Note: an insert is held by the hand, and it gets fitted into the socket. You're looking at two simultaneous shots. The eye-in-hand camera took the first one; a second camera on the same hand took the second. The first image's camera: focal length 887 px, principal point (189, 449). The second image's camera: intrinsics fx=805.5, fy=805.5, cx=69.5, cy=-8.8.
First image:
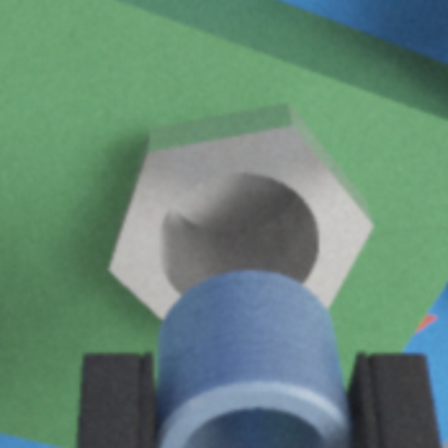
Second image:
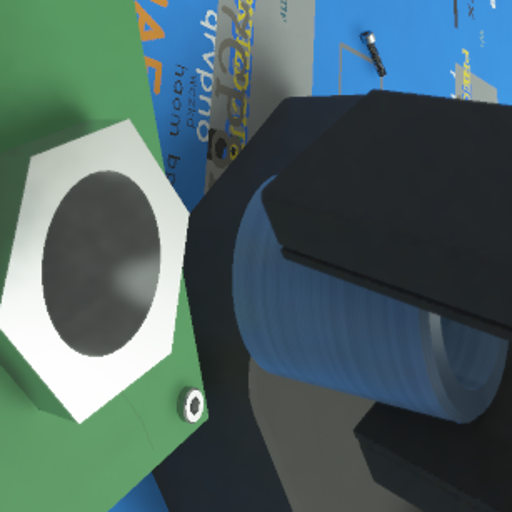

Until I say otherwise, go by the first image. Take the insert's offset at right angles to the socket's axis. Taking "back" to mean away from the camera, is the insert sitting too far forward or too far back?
too far forward

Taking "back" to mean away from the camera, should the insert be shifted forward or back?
back

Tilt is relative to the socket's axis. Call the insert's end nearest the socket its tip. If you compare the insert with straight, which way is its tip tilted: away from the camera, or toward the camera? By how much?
Toward the camera, 2 degrees

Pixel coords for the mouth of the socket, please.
(238, 248)

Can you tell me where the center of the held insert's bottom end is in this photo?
(245, 344)

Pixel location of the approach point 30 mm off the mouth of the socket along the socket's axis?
(246, 359)

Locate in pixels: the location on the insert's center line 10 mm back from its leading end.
(249, 392)

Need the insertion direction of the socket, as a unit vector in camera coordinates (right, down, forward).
[0.00, -0.70, 0.72]

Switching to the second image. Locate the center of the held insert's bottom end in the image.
(287, 271)

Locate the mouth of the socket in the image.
(105, 261)

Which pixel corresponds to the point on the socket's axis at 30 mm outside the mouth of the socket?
(281, 286)

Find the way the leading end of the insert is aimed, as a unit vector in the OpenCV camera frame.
[-0.70, 0.11, 0.71]

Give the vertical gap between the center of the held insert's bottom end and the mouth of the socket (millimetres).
29.8

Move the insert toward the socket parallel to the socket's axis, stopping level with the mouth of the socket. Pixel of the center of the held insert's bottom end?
(114, 248)

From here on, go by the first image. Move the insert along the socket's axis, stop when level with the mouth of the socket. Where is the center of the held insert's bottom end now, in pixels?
(237, 234)

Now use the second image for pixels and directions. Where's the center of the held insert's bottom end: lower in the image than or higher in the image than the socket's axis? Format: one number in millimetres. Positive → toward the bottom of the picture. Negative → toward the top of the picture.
-2.0

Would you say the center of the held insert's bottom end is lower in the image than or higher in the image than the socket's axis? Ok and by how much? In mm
2.0 mm higher
